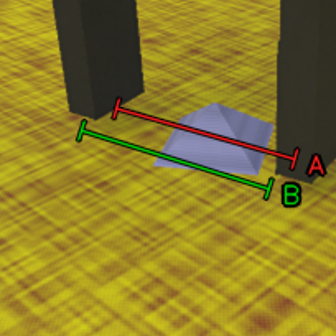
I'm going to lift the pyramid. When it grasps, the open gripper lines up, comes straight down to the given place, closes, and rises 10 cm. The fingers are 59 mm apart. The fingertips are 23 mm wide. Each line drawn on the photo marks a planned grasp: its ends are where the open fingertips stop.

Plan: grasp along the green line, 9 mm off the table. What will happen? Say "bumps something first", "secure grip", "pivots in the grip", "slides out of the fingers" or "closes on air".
closes on air
